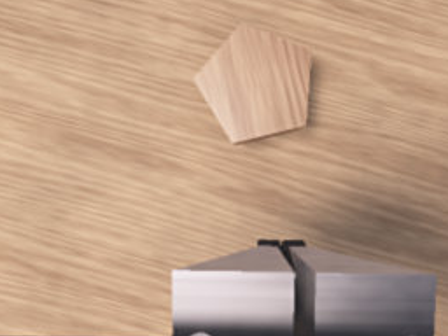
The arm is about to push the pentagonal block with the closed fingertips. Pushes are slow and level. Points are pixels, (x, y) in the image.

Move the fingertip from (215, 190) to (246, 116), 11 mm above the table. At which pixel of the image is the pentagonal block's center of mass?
(256, 88)

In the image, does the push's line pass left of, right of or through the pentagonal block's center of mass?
Through it

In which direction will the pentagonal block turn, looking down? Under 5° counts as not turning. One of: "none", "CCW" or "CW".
none
